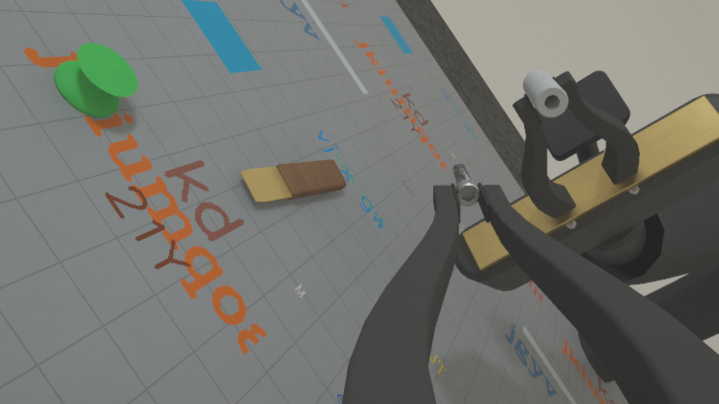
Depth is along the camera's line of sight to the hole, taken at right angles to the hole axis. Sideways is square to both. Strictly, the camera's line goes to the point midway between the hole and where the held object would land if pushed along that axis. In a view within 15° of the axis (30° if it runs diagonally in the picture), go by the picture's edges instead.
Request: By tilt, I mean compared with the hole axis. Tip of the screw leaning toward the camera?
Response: No

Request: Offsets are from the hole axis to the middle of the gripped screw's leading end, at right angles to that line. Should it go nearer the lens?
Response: Yes

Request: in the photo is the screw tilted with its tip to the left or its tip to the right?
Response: left

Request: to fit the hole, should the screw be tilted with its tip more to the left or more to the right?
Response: right

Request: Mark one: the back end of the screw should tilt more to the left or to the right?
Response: left

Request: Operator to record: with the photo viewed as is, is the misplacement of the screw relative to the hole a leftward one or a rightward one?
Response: Leftward
